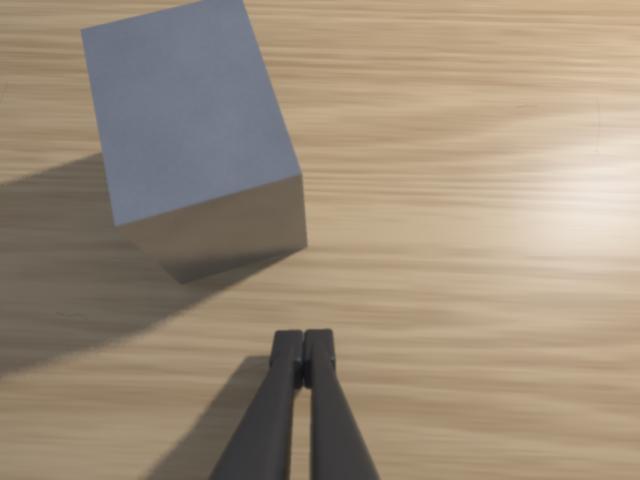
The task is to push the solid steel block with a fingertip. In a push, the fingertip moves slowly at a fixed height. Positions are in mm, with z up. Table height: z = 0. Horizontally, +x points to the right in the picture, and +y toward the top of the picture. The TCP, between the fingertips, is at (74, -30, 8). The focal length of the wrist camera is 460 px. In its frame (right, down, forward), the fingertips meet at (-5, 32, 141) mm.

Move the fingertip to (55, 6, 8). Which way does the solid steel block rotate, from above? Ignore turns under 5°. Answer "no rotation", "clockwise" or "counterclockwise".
no rotation

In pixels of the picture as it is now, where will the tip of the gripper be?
(248, 232)

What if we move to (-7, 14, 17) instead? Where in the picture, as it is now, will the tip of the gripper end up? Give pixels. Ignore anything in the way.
(53, 198)
